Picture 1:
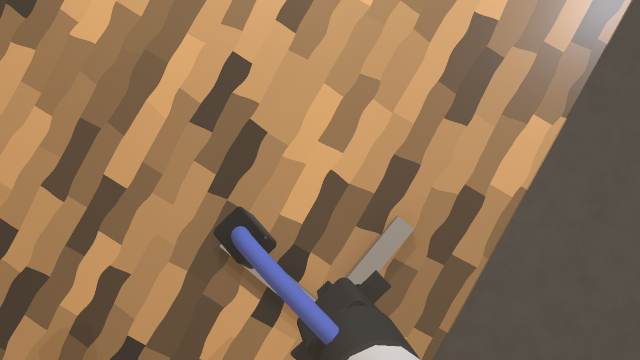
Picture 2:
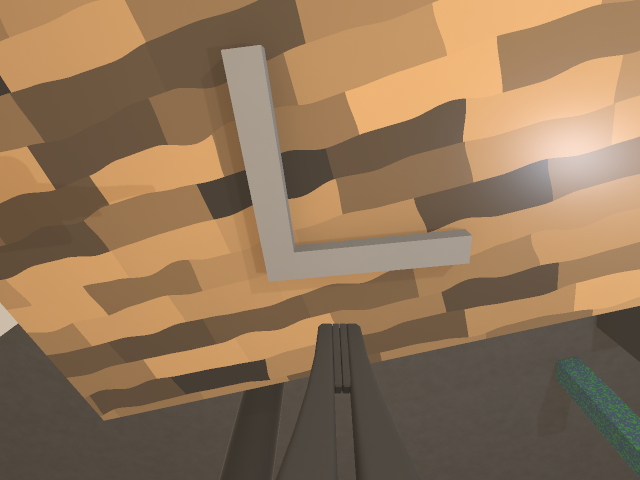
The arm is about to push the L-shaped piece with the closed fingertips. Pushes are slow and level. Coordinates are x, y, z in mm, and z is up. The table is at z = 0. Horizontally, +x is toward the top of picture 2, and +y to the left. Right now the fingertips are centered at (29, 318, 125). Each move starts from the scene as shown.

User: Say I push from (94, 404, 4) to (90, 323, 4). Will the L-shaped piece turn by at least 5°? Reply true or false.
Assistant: true

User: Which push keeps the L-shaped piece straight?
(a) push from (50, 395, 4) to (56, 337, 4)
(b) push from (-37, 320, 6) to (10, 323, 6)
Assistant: (b)

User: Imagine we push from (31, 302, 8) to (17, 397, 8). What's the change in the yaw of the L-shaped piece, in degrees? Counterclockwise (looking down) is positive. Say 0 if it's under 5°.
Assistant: 0

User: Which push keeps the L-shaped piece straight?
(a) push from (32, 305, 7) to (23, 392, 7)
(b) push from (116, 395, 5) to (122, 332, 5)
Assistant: (a)

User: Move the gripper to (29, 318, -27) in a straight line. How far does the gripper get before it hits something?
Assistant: About 125 mm

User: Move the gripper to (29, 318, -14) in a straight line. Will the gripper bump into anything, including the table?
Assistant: Yes.

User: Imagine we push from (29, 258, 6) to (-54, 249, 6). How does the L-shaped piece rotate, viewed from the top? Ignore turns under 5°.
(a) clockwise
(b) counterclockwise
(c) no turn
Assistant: a

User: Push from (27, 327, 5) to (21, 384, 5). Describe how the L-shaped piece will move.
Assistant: It slides along with almost no turn.
